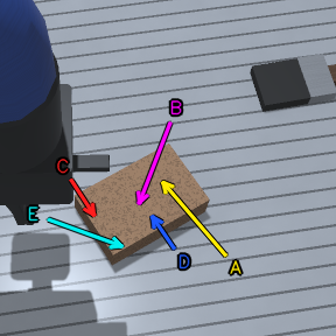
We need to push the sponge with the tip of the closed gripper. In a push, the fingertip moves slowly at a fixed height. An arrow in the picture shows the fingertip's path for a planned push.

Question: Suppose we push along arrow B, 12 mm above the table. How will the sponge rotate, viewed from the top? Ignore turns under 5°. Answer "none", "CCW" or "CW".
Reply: CW
